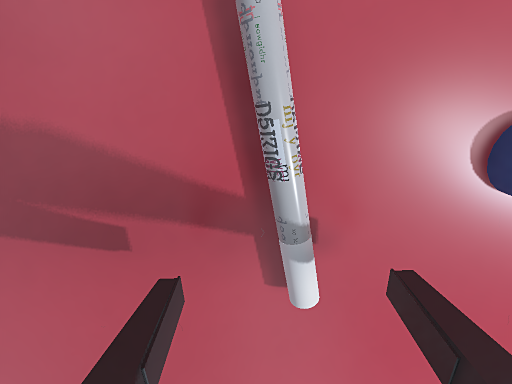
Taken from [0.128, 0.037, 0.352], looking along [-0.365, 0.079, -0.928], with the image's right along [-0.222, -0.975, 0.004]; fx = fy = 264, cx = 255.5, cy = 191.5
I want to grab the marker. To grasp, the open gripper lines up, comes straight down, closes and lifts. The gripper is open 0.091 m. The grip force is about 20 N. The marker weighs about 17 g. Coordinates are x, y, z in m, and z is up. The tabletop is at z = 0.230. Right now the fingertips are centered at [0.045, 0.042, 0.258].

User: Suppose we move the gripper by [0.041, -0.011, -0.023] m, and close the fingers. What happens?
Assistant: It's held firmly, and lifts cleanly.

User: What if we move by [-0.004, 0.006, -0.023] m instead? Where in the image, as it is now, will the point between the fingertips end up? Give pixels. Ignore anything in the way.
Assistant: [270, 262]
